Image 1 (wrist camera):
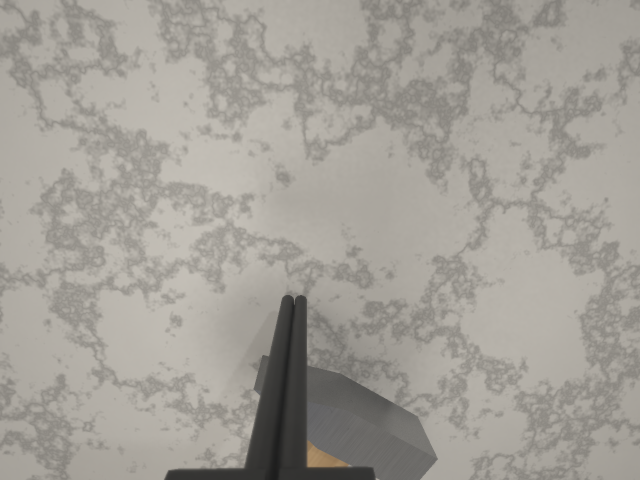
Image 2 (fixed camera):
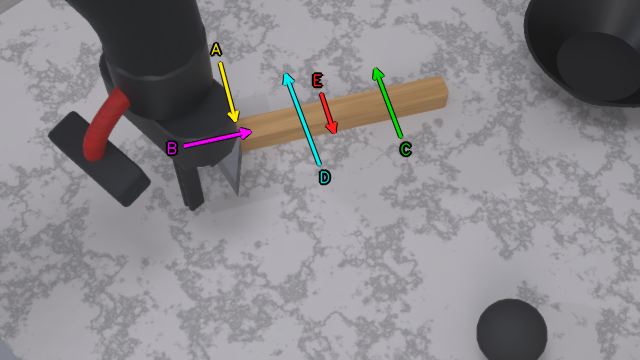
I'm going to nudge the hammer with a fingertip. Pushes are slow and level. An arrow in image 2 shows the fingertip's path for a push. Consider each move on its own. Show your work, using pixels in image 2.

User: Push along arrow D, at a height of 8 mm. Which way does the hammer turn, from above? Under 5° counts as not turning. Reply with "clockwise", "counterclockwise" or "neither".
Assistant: Center of mass: [236, 131]
Path: [319, 164] to [285, 75]
Looking along the push, its line passes 58 mm right of the center of mass.
Pushing on the right turns it counterclockwise.
Answer: counterclockwise

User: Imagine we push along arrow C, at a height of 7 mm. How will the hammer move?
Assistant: Center of mass: [236, 131]
Path: [400, 136] to [375, 69]
Looking along the push, its line passes 135 mm right of the center of mass.
Pushing on the right turns it counterclockwise.
Answer: It slides, and turns counterclockwise by about 20° (seen from above).
